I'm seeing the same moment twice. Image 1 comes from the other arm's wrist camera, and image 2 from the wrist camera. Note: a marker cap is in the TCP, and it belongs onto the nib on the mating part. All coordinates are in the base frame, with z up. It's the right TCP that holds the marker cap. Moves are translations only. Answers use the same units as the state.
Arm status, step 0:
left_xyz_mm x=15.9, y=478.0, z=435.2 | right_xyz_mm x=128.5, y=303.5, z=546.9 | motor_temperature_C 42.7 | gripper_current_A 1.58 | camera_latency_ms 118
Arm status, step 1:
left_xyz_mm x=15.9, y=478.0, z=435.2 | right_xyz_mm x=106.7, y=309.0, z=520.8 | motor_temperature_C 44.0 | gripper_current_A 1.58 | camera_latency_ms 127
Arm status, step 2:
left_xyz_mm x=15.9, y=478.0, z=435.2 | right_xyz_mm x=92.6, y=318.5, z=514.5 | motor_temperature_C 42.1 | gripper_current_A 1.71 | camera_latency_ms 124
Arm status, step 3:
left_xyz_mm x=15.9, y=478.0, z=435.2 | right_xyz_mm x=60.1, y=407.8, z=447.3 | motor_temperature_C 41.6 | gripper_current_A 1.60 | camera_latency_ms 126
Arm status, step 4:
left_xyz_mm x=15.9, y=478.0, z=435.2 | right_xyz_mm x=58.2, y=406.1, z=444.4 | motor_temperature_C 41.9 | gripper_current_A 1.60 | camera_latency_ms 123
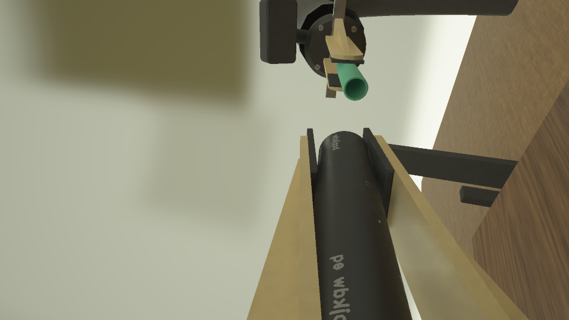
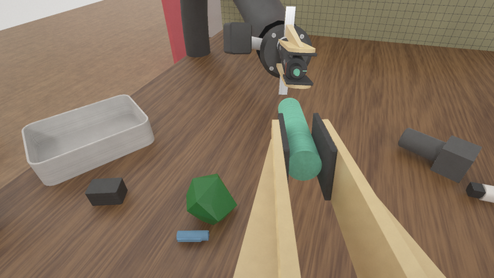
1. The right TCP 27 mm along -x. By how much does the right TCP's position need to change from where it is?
x=-27.0, y=0.0, z=0.0
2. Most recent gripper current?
1.60 A
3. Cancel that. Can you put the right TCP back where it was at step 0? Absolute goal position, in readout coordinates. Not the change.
x=128.5, y=303.5, z=546.9
